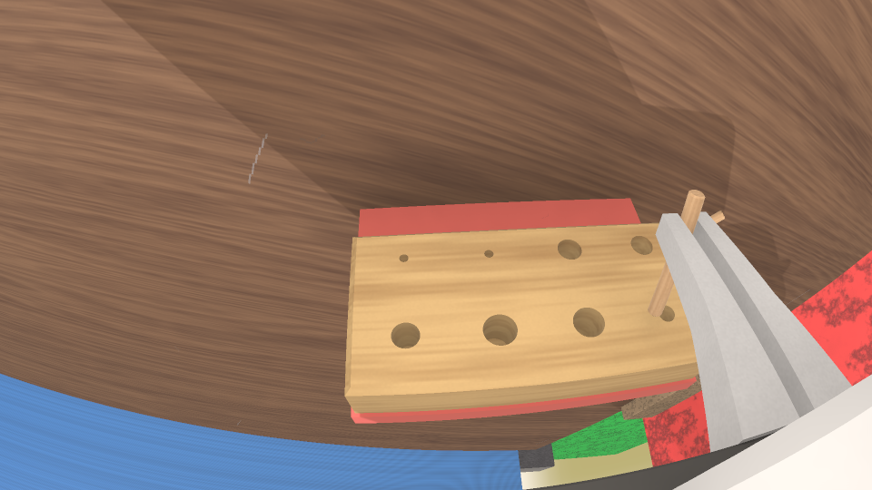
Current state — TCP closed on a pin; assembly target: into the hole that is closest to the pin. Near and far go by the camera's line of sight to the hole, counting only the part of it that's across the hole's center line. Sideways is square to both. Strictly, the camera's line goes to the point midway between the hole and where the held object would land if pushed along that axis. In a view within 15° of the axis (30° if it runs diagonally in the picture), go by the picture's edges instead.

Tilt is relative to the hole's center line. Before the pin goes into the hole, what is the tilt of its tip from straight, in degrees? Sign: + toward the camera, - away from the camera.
+11.8°
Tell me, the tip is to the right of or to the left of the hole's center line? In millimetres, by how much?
3 mm left
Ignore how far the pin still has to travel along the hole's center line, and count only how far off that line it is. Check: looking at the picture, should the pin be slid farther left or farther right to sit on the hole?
Farther right
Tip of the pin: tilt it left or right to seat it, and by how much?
Left by 12.2°
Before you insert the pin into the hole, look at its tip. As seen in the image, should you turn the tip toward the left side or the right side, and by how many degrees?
The left side, 12.2 degrees
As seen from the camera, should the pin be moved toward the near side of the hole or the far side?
far
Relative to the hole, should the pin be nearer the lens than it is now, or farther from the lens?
Farther
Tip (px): (654, 312)
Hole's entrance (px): (666, 313)
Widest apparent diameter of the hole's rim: 18 px
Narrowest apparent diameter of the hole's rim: 14 px
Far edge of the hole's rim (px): (670, 307)
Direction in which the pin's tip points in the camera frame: [0.00, 0.81, 0.58]
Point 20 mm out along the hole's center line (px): (696, 275)
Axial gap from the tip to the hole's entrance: 2 mm
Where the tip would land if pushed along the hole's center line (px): (652, 315)
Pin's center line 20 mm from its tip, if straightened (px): (683, 273)
